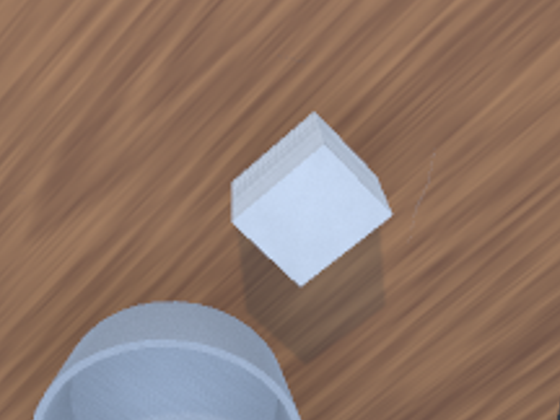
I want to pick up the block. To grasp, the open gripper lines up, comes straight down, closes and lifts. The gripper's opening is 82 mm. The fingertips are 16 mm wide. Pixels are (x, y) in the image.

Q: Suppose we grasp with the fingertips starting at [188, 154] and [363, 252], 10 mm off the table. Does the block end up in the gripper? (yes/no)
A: yes
